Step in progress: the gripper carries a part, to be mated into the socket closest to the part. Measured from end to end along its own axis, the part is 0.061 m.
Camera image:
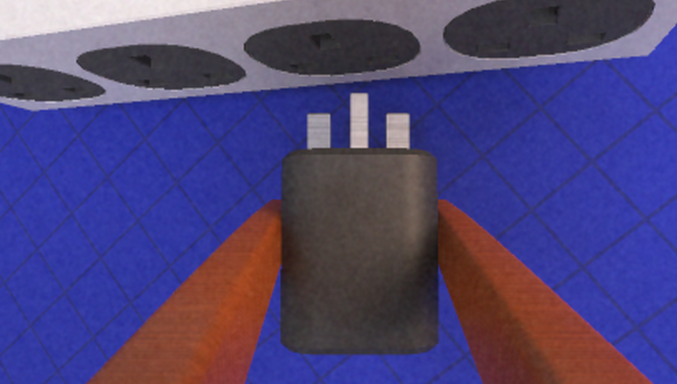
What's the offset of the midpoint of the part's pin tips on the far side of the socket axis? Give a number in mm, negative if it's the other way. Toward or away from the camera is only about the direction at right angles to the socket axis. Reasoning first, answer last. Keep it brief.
Leading end at (358, 105), socket at (333, 52)
Gap along the axis ≈ 13.4 mm
Pushed straight in, it lands at (358, 54)
Its miss has a component of 2.9 px to the far side
Scale that way ≈ 1.31 px/mm
Offset = 2.9 / 1.31 = 2.2 mm
So: 2.2

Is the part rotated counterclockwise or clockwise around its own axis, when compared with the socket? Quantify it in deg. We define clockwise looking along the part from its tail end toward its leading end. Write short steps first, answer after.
Across its leading end, its midline runs from (305, 105) to (412, 105)
Matched to the socket, that would run from (308, 109) to (411, 101)
So it's rolled about 16° clockwise
So: 16 degrees clockwise

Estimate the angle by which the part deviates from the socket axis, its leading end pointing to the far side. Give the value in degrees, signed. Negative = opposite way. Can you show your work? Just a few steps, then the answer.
If it were straight, the part would be seen about 76° from end-on
It's seen about 74° from end-on
Its tail end leans 76 - 74 = 2° to the near side, so its leading end points to the far side
So: 2

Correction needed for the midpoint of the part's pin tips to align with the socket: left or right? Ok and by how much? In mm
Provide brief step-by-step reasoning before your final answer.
Leading end at (358, 105), socket at (333, 52)
Gap along the axis ≈ 13.4 mm
Pushed straight in, it lands at (358, 54)
Its miss has a component of 24.8 px right
Scale that way ≈ 3.8 px/mm
Offset = 24.8 / 3.8 = 6.5 mm
So: 6.5 mm left

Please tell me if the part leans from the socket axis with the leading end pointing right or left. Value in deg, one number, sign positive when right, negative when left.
0

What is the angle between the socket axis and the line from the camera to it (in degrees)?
71

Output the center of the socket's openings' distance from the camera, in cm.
13.9 cm

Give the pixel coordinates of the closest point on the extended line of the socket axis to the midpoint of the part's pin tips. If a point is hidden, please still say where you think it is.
(333, 103)
